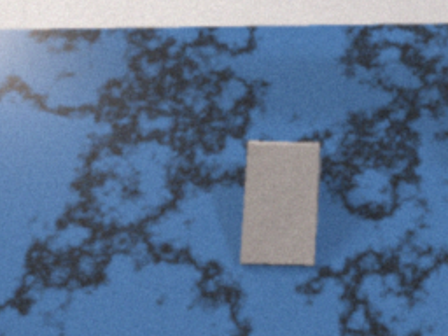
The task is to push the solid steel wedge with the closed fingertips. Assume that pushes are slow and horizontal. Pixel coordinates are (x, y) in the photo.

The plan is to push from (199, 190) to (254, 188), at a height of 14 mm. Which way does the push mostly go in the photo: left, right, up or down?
right

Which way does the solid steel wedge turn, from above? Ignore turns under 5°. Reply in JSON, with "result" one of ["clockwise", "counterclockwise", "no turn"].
{"result": "no turn"}
